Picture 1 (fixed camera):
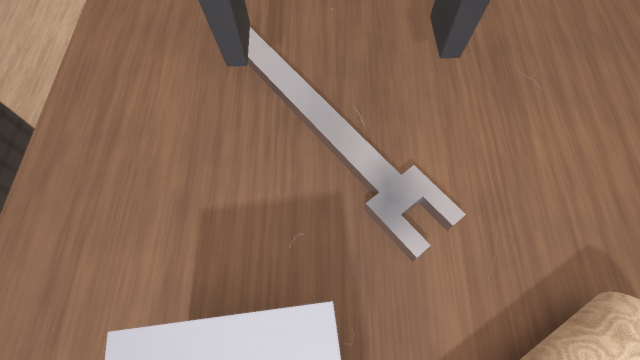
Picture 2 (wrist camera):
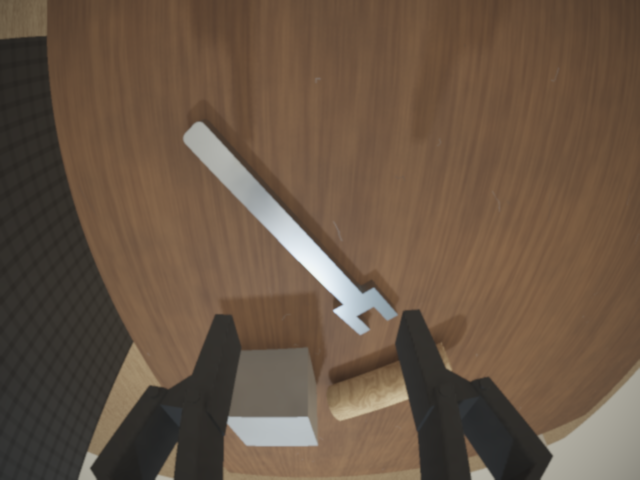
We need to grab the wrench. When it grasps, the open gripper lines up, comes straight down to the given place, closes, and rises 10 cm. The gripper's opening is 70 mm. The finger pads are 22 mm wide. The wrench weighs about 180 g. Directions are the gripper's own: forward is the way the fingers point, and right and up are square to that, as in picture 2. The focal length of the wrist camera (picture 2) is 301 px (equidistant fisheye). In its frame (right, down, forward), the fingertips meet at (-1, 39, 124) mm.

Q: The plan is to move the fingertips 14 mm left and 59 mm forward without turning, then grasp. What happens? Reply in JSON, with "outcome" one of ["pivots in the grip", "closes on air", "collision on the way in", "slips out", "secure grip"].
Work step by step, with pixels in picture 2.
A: Open fingertips: (233, 256) and (352, 253)
Their height above the table: 6 mm
Way in: clear.
The fingers overlap it by 3 mm from their tips.
Width at the pads: 30 mm
Once gripped, the pads press on it head-on.
Weight: about 180 g
Center of mass: (309, 250), 2 mm horizontally from the middle of where it's gripped
The pads can hold that.
Answer: {"outcome": "secure grip"}

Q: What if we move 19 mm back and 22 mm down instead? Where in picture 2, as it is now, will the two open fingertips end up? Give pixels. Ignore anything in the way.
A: (240, 394) and (398, 390)
